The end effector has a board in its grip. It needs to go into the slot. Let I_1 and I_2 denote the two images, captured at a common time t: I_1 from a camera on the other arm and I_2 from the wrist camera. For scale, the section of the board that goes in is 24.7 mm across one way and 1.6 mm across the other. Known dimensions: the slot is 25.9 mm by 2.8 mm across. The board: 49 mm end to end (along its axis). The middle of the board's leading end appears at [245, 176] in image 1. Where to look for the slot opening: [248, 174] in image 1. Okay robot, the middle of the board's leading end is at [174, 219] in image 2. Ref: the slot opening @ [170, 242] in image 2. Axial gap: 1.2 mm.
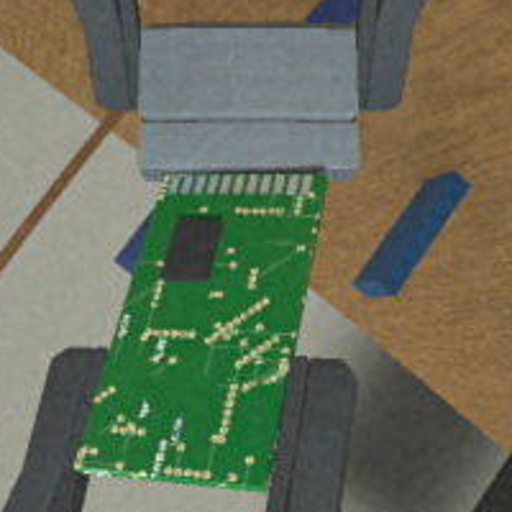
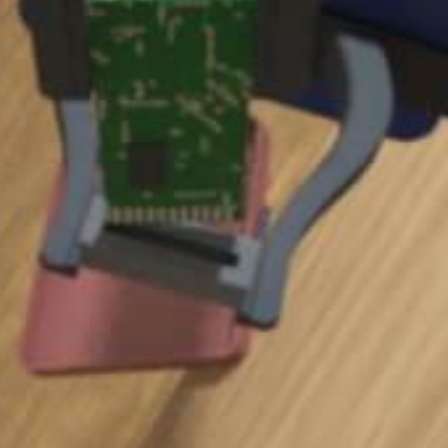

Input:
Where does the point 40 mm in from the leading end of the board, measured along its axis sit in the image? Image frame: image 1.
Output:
[182, 418]
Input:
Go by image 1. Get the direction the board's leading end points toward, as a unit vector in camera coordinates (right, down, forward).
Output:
[0.19, -0.88, 0.44]
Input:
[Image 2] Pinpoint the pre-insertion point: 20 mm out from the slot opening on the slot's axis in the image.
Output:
[177, 214]
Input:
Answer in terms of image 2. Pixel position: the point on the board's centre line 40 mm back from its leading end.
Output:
[171, 40]
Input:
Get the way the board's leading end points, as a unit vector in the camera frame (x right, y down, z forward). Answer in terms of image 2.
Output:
[-0.02, 0.52, 0.85]
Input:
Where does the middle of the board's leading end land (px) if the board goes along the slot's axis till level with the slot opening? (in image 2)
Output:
[174, 221]
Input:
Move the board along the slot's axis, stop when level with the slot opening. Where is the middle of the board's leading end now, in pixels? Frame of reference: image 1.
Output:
[245, 168]
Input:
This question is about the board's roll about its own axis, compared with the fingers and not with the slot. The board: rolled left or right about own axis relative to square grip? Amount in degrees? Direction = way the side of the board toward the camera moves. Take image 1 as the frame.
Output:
Right, 0.2 degrees
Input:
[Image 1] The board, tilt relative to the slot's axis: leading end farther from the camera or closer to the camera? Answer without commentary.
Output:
Farther
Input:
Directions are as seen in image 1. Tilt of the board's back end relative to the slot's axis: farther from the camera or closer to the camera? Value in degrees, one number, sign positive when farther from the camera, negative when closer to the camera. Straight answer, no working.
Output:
-27.5
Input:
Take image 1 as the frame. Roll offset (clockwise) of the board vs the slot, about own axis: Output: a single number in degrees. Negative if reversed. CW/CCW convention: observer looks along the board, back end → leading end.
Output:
-15.2
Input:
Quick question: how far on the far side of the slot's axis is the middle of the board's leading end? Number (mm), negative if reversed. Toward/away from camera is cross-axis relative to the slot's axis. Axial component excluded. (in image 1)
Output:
-4.0
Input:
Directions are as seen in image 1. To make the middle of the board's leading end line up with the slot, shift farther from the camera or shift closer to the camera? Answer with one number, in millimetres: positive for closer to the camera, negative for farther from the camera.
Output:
-4.0
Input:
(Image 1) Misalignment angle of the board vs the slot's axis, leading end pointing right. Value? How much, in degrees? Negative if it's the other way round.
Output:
11.2
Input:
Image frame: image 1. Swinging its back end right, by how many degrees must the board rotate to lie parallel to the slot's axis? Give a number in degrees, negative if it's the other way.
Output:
11.2
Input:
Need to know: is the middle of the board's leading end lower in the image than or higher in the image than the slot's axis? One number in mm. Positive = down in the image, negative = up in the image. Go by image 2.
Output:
-4.0
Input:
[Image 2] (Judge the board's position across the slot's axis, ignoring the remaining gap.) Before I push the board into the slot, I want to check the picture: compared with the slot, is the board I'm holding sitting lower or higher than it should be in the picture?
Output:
higher
